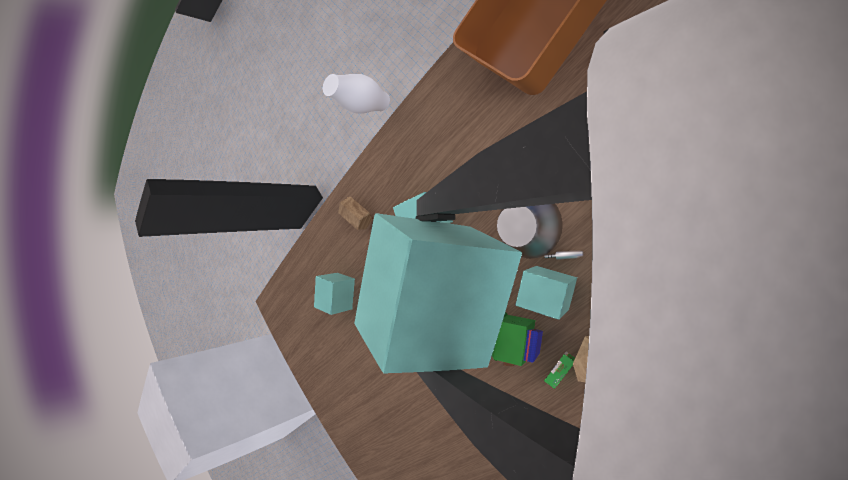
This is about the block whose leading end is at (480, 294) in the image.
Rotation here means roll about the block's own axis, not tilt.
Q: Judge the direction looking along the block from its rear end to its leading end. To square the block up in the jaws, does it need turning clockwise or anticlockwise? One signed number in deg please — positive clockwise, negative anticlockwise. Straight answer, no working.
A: -16.1

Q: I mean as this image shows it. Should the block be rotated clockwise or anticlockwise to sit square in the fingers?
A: Anticlockwise

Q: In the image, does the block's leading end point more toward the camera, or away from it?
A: Away

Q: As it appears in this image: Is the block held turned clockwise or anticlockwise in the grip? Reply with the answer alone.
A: Clockwise
